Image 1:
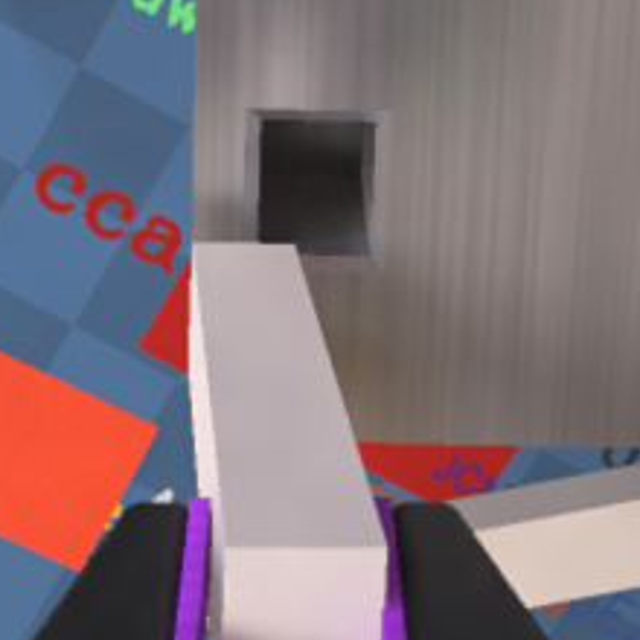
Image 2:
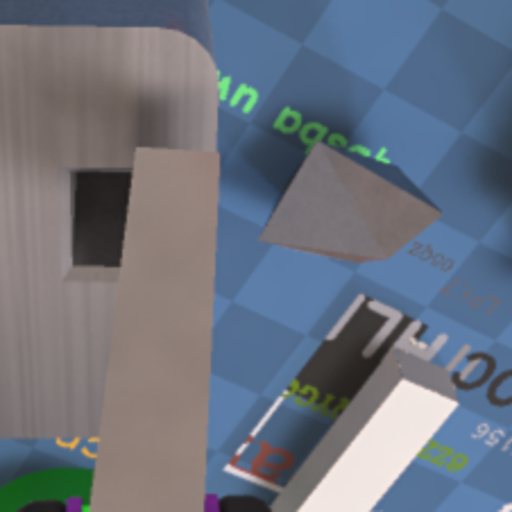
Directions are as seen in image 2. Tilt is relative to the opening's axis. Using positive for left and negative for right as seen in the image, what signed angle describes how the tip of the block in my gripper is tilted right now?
-4.8°

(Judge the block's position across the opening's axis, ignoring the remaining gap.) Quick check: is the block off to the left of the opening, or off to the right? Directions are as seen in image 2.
It's off to the right.

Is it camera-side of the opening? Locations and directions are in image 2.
Yes.

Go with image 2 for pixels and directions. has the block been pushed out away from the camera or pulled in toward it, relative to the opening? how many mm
pulled in toward the camera, 10.3 mm

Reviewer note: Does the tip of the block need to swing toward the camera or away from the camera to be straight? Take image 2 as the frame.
The tip needs to swing 3.3° away from the camera.

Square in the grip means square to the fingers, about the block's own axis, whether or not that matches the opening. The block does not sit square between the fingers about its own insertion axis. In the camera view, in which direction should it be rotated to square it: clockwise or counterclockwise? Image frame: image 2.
Counterclockwise

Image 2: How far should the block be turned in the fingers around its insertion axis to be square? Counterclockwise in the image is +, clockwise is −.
2.4°

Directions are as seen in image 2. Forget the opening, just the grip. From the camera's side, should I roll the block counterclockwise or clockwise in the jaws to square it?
counterclockwise
